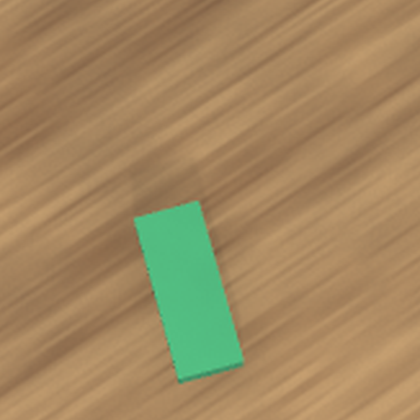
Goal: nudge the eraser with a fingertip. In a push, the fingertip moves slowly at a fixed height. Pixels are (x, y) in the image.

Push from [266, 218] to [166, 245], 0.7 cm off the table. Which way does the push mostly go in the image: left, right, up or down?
left

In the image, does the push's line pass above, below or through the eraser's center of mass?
Above it

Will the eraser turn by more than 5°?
Yes.
